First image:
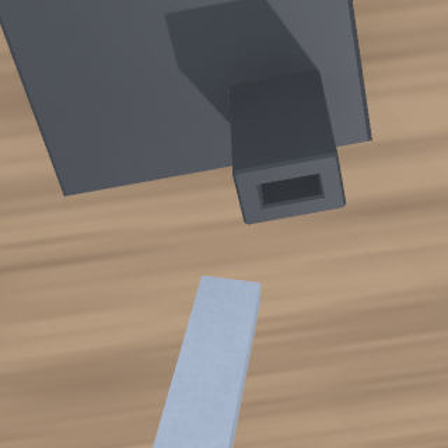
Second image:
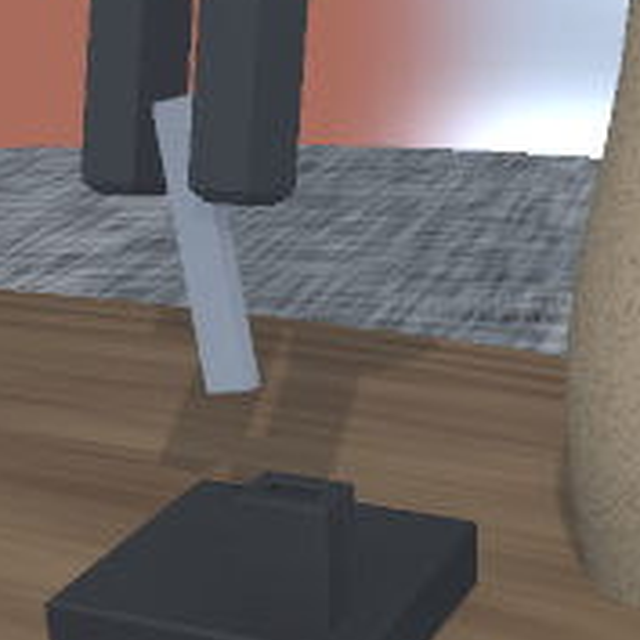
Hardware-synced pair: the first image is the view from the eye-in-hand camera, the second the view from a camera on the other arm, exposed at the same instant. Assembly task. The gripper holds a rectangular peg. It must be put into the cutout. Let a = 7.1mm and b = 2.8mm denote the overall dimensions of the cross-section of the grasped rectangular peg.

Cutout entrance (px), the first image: (290, 191)
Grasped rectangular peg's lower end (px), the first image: (231, 287)
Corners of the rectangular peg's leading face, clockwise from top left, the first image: (202, 274), (260, 281), (260, 299), (202, 292)
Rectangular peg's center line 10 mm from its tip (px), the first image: (214, 358)
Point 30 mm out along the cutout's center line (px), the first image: (319, 408)
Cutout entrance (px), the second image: (294, 489)
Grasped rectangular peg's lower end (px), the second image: (233, 390)
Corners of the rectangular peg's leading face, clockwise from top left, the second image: (207, 394), (220, 389), (260, 386), (247, 391)
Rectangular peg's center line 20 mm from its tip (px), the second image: (206, 248)
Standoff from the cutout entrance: 14 mm
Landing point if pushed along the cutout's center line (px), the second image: (240, 480)
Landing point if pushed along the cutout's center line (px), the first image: (228, 202)

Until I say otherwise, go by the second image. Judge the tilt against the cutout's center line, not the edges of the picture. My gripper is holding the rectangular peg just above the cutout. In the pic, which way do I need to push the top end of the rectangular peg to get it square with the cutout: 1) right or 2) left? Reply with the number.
1

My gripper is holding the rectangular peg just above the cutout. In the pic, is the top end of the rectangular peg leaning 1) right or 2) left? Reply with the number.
2

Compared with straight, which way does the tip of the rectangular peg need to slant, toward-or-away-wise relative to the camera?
Away from the camera

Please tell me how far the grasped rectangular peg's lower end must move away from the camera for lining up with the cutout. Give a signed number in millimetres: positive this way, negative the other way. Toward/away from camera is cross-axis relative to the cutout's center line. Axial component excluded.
-4

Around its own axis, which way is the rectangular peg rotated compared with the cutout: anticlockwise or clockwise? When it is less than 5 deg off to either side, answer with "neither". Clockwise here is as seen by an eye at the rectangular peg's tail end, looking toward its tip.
Clockwise

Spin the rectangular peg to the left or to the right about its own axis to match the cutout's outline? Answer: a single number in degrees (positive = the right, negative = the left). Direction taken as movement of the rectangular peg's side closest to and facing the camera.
+10

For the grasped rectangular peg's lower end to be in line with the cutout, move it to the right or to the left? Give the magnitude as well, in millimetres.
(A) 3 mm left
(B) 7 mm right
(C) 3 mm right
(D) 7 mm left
B

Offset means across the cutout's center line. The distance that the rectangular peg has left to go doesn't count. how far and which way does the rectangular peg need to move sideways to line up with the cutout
7 mm right

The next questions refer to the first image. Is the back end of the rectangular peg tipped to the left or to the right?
left

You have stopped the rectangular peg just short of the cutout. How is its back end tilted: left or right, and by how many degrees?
Left, 12°

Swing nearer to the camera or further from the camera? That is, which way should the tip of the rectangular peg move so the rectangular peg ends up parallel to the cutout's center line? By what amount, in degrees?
5 deg nearer

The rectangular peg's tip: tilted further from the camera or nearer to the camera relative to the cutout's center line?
Further

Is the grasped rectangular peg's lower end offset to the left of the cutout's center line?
Yes

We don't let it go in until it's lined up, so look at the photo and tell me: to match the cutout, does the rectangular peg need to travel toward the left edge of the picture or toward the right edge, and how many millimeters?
Toward the right edge, 9 mm
